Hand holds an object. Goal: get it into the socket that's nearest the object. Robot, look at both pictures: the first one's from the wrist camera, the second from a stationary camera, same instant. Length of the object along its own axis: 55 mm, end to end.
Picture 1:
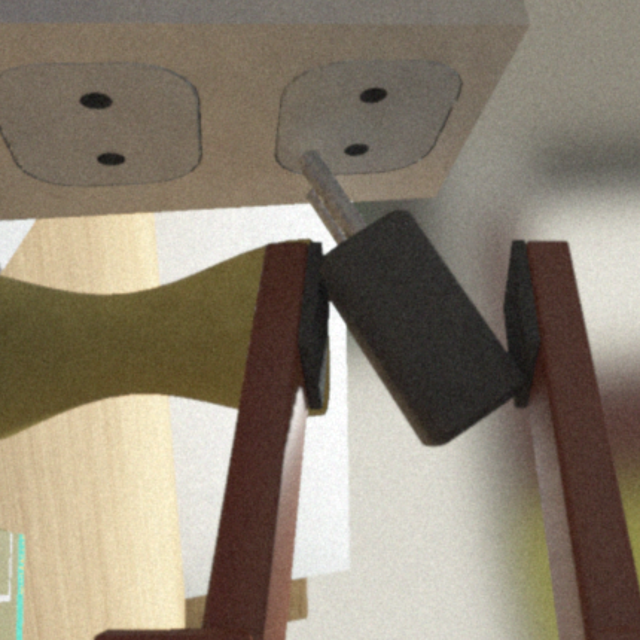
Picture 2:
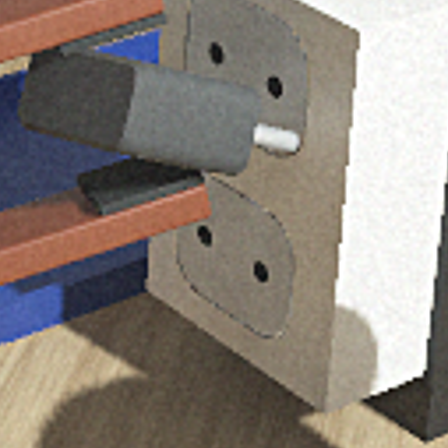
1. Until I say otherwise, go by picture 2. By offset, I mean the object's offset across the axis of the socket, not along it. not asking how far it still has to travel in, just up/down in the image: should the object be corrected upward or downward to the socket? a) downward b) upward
b

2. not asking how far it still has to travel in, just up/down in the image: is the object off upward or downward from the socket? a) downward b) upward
a

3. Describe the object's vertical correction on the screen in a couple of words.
Move it up

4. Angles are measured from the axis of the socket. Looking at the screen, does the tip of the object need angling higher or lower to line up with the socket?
Higher

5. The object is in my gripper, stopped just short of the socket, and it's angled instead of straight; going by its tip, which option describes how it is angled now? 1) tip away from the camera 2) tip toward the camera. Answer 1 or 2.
1

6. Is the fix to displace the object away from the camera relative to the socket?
Yes

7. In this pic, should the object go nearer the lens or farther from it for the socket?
Farther

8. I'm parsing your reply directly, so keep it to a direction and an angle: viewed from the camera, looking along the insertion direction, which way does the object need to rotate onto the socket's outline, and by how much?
clockwise 12°

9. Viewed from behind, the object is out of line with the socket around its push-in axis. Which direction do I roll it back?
Clockwise
